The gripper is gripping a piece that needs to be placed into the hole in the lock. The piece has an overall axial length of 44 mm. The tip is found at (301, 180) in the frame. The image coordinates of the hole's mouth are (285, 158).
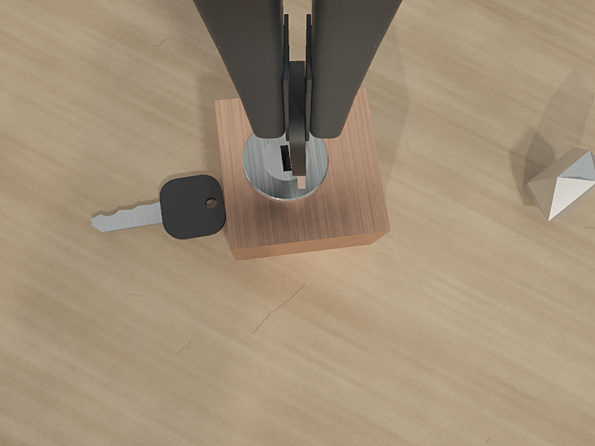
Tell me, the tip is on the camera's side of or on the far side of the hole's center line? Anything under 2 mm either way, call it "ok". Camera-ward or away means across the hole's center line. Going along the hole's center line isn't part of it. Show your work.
Tip at (301, 180), hole at (285, 158)
Gap along the axis ≈ 0.3 mm
Pushed straight in, it lands at (301, 180)
Its miss has a component of 19.4 px towards the camera
Scale that way ≈ 3.26 px/mm
Offset = 19.4 / 3.26 = 6.0 mm
So: camera's side

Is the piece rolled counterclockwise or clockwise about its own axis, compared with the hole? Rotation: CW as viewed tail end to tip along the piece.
clockwise

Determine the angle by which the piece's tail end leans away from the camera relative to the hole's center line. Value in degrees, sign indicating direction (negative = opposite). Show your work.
Tip at (301, 180)
30 mm back along its center line: (298, 129)
If it were straight, that would be at (312, 139)
The difference has a component of 8.8 px away from the camera
At about 4.17 px/mm, that's 8.8 / 4.17 = 2.1 mm
Its tail end leans asin(2.1 / 30) = 4° that way, so its tip points towards the camera
So: 4

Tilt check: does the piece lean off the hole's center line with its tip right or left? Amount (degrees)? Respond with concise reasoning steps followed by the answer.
Tip at (301, 180)
30 mm back along its center line: (298, 129)
If it were straight, that would be at (312, 139)
The difference has a component of 14.7 px left
At about 4.47 px/mm, that's 14.7 / 4.47 = 3.3 mm
Its tail end leans asin(3.3 / 30) = 6° that way, so its tip points right
So: 6 degrees right
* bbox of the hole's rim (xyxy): [280, 144, 291, 171]
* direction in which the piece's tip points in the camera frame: [0.03, 0.29, 0.96]
